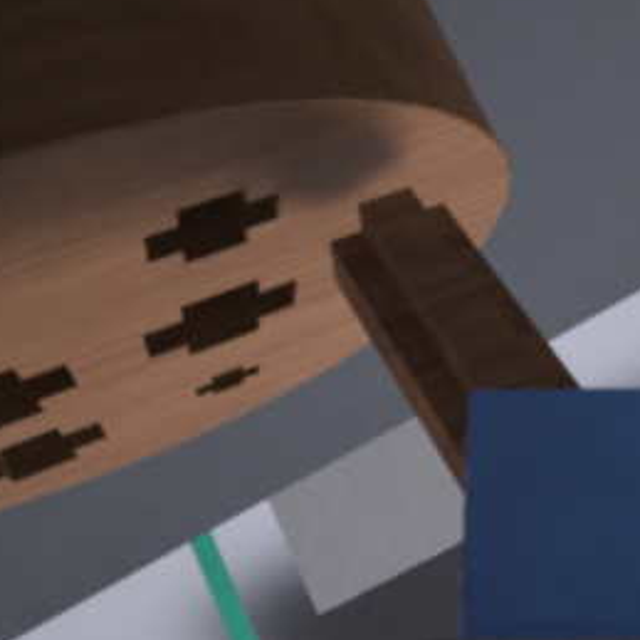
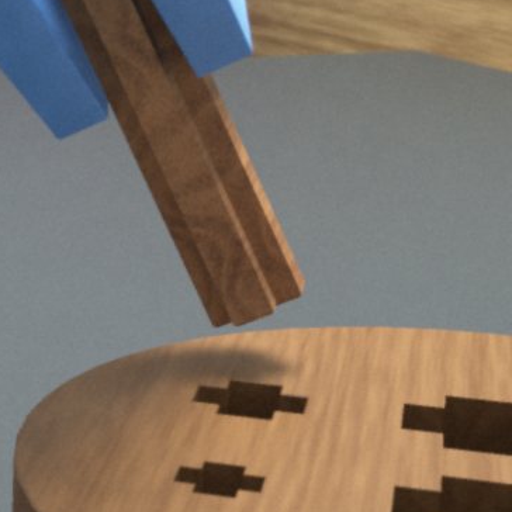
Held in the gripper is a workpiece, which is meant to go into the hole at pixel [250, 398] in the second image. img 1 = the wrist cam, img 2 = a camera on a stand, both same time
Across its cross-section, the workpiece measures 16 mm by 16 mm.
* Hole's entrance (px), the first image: x=214, y=228
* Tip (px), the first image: x=387, y=240
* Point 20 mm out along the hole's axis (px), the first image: x=277, y=368
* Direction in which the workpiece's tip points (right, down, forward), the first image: [-0.48, -0.66, 0.58]
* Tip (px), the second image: x=260, y=307
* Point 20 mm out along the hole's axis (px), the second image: x=258, y=280
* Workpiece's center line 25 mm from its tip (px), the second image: x=200, y=176
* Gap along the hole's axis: 9.8 mm
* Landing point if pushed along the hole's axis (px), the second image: x=256, y=361
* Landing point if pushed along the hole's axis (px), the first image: x=357, y=176
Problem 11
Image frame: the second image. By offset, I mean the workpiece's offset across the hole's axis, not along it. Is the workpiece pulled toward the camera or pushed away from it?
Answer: pushed
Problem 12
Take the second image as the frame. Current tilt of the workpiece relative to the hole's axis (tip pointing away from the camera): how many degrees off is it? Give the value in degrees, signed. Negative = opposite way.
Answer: -1
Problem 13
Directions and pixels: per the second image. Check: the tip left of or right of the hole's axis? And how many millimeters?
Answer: 0.6 mm right
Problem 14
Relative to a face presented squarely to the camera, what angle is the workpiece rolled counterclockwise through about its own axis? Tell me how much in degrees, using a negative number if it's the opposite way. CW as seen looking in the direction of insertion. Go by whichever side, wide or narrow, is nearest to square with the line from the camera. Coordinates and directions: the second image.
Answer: -13
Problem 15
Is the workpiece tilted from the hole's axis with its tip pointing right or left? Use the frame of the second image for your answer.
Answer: Right
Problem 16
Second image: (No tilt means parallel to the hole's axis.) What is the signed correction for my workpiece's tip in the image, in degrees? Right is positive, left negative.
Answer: -27°
